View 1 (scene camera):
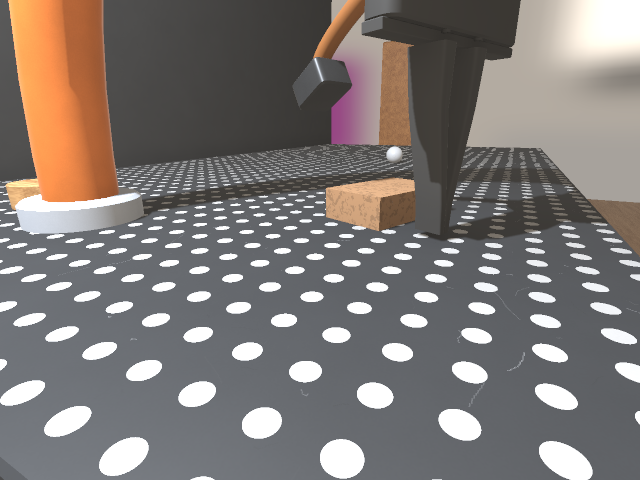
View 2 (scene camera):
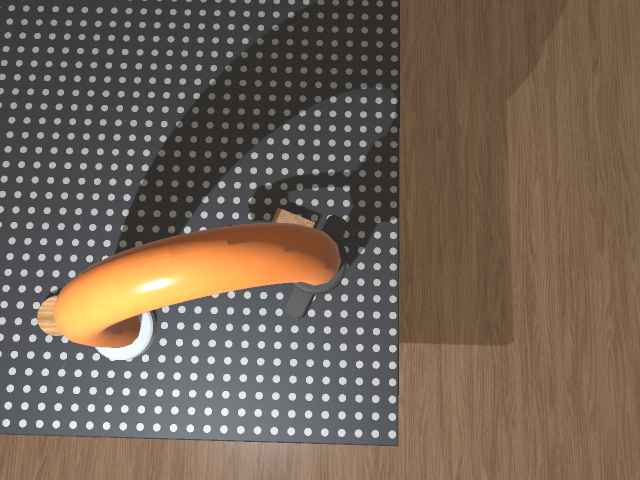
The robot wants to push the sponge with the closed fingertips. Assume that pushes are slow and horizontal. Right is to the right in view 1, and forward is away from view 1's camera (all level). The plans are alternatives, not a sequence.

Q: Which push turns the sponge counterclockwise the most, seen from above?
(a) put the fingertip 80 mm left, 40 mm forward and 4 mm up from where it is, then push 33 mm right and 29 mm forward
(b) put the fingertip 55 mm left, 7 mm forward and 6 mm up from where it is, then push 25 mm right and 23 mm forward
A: (b)

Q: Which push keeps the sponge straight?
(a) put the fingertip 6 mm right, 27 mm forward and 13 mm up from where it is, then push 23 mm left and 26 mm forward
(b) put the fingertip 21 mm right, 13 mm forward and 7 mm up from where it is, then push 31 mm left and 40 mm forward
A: (b)

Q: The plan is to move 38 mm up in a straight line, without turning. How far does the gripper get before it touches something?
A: All the way

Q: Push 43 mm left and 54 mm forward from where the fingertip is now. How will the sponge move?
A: It slides, and turns clockwise by about 35° (seen from above).

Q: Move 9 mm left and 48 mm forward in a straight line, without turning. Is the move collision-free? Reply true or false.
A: false

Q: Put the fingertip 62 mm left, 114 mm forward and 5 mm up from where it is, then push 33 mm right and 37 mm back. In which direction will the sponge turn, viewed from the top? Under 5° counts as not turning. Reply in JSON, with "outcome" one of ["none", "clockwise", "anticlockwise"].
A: {"outcome": "none"}

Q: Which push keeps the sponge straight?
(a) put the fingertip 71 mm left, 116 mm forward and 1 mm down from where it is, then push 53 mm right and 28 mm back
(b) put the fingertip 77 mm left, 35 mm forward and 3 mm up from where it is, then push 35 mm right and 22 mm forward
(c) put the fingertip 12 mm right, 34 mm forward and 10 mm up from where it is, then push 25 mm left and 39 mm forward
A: (b)

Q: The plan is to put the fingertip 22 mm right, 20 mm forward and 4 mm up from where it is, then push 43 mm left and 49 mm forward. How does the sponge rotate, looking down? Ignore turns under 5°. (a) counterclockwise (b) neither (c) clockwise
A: b

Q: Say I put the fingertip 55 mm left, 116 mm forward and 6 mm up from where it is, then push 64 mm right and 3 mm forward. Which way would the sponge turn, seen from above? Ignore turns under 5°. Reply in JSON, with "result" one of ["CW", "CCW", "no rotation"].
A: {"result": "CW"}

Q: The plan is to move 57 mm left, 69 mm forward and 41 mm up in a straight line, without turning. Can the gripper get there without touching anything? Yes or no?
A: No
